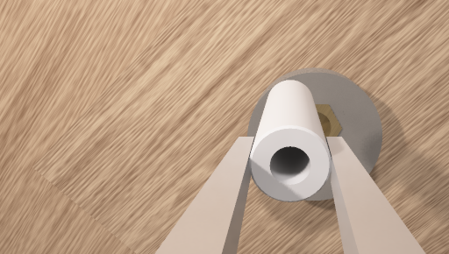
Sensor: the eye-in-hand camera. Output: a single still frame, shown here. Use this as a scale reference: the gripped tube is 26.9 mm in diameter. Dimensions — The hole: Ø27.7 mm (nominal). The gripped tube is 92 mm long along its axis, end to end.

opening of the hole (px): [314, 128]
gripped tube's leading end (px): [290, 102]
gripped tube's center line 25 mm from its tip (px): [290, 113]
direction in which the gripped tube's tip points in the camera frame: [0.00, -0.23, 0.97]
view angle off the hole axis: 17°
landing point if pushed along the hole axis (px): [290, 82]
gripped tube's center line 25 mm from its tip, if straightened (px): [290, 113]
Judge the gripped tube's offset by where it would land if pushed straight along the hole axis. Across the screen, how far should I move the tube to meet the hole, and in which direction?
19.3 mm to the right
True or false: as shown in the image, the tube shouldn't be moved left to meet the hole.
True
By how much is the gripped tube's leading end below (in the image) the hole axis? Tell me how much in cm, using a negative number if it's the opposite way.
-3.76
